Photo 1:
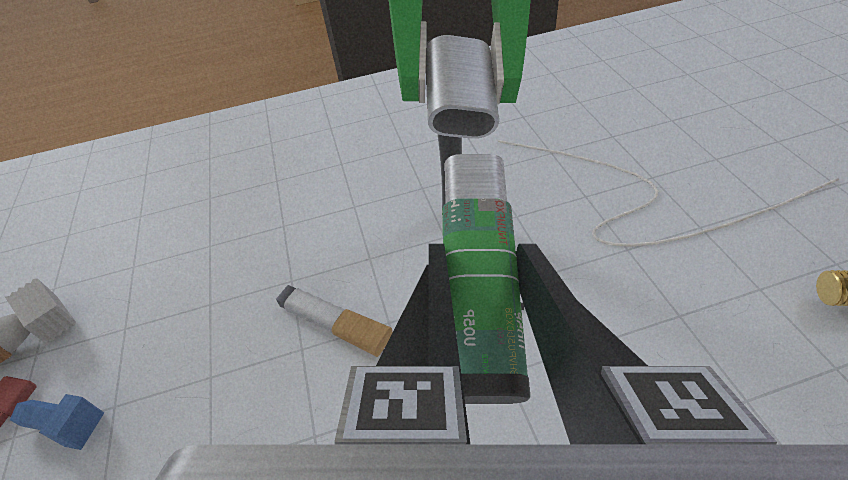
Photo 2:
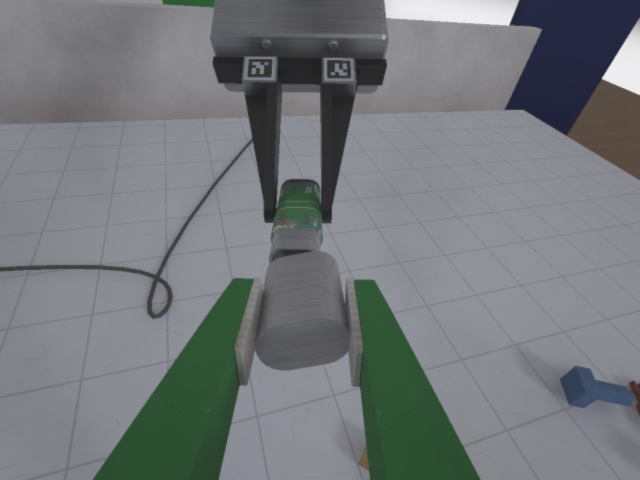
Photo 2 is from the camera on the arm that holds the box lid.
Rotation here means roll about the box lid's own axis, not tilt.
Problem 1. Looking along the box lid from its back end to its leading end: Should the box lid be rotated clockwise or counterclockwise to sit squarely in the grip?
clockwise
